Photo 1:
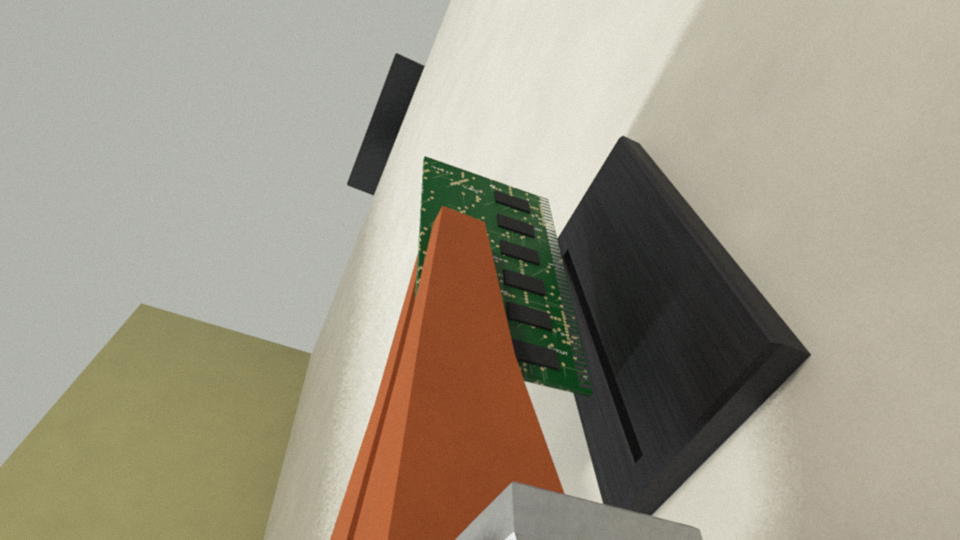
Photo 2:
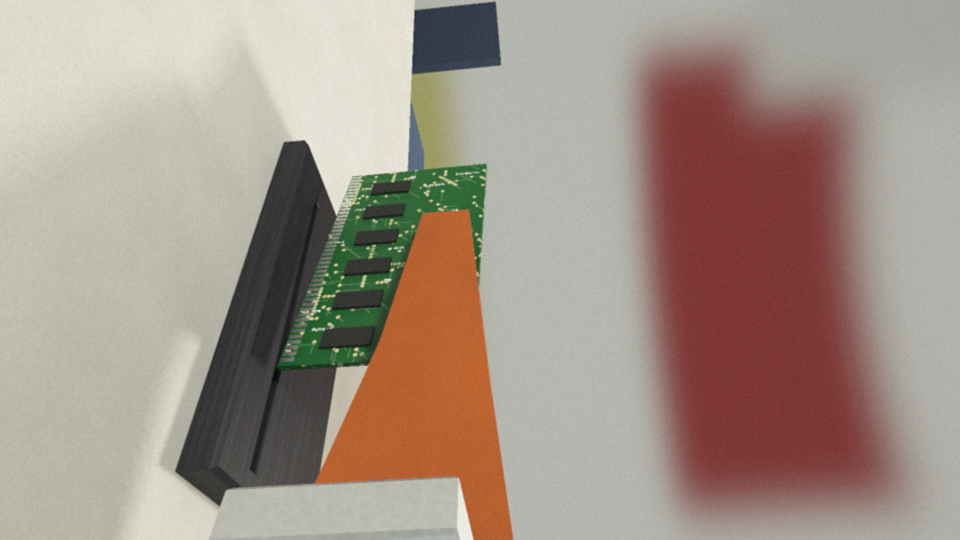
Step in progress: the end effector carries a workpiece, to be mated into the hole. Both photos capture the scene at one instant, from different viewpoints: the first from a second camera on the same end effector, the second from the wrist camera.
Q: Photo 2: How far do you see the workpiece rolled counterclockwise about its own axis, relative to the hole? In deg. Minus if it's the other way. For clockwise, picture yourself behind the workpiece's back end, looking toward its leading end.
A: -8.4

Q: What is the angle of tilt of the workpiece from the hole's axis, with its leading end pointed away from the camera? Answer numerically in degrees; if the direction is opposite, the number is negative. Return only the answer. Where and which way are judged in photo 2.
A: 3.6

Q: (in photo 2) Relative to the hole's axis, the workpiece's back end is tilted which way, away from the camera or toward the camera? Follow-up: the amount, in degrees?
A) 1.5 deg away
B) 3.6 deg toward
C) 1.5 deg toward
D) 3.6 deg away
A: B

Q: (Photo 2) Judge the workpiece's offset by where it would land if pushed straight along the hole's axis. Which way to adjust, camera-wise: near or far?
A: Near.

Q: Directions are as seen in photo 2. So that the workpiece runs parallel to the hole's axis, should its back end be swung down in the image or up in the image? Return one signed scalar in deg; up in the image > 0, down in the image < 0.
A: 0.4
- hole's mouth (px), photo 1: (592, 331)
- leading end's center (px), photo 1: (565, 280)
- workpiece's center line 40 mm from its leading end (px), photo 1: (450, 245)
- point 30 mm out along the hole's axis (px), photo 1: (501, 299)
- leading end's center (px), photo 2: (322, 255)
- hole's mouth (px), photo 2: (291, 312)
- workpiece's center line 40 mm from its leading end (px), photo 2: (449, 245)
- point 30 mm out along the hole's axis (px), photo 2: (396, 304)
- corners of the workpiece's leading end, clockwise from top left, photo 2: (350, 179), (352, 183), (281, 363), (279, 359)
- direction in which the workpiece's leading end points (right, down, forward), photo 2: [-0.99, 0.07, 0.12]
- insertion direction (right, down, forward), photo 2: [-1.00, 0.08, 0.05]
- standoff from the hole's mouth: 4.9 mm
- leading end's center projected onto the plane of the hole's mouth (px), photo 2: (306, 256)
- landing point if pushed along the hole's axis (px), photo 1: (579, 285)

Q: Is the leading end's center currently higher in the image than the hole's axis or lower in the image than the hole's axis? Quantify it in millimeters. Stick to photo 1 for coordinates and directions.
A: higher, 11.9 mm

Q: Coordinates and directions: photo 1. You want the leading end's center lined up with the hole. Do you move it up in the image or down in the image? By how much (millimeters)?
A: down, 11.9 mm
